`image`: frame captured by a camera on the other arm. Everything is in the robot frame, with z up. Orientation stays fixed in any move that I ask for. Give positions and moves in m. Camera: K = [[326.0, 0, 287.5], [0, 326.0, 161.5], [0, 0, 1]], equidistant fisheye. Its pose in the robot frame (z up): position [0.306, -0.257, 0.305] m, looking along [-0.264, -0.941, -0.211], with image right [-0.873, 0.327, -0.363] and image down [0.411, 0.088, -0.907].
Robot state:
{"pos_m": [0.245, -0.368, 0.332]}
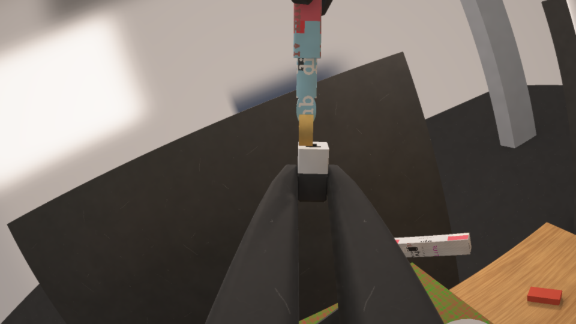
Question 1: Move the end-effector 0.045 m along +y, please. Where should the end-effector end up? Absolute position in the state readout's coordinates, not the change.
[0.245, -0.323, 0.332]
